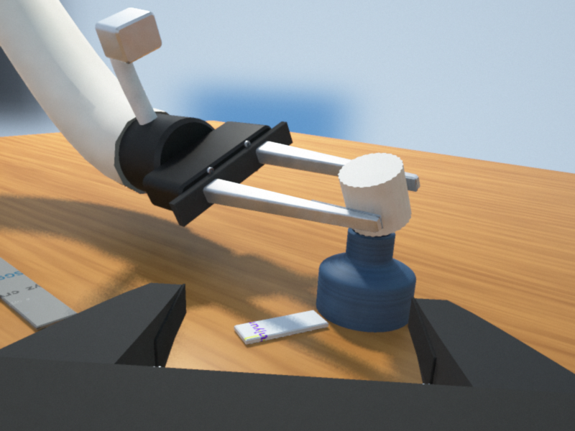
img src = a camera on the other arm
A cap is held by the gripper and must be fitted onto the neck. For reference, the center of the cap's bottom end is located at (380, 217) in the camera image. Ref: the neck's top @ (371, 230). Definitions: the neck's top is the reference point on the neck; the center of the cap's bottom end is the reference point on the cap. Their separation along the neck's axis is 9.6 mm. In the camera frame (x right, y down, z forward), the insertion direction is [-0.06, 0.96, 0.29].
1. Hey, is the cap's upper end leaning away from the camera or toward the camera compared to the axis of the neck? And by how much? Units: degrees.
Toward, 20.4°
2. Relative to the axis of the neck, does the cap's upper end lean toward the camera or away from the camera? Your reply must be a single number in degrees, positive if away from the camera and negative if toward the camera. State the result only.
-20.4
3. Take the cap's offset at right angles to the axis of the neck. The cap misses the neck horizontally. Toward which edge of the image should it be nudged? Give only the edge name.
left
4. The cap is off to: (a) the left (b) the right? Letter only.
b
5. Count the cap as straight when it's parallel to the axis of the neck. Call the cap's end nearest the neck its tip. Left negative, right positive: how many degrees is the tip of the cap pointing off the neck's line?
15.0°
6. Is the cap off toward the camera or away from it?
toward
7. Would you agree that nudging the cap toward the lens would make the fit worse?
Yes
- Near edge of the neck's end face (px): (370, 237)
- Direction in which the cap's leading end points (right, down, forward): [0.27, 0.80, 0.53]
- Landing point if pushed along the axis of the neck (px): (378, 235)
